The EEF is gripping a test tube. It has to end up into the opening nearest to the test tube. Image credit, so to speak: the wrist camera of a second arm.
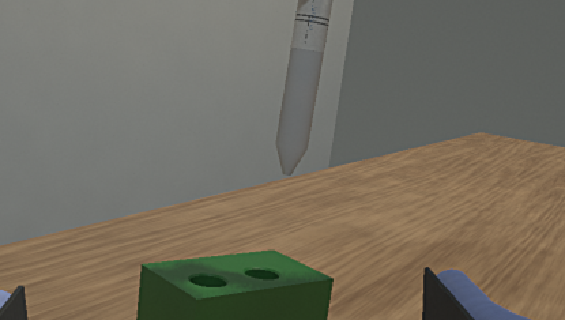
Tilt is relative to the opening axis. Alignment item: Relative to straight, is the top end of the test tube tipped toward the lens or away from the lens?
The top end is tipped 3° away from the lens.

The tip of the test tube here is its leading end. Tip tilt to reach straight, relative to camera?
3° away from the camera.

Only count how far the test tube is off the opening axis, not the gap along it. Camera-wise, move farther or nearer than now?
Farther

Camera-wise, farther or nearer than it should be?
Nearer

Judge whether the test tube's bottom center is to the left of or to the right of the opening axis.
Right

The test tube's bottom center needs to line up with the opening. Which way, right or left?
Left
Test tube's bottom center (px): [286, 174]
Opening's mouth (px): [262, 273]
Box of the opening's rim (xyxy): [244, 267, 279, 279]
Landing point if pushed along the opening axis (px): [273, 276]
